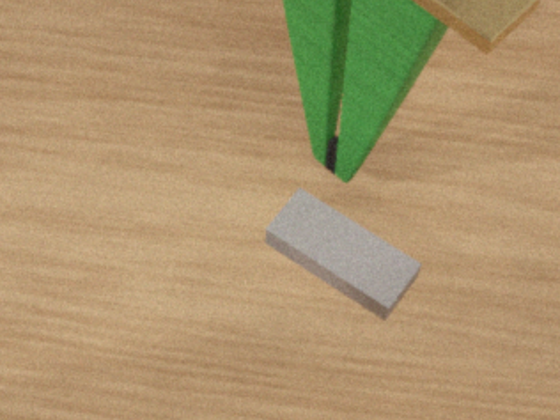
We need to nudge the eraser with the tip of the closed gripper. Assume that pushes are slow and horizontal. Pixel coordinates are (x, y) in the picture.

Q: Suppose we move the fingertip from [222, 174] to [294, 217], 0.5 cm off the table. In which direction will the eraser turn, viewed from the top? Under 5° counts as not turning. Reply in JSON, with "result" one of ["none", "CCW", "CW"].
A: {"result": "none"}
